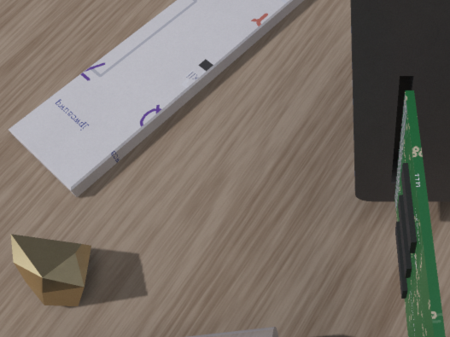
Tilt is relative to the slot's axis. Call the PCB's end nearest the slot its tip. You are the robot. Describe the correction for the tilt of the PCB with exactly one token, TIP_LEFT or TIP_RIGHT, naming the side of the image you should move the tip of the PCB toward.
TIP_RIGHT
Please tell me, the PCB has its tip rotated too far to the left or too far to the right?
Too far to the left.
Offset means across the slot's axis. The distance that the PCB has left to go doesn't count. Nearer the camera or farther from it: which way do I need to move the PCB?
Farther from it.
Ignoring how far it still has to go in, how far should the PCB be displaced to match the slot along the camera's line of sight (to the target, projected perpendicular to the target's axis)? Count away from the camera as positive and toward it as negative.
+7 mm
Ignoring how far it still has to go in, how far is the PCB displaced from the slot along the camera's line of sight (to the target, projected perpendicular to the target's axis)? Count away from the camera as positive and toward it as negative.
-7 mm
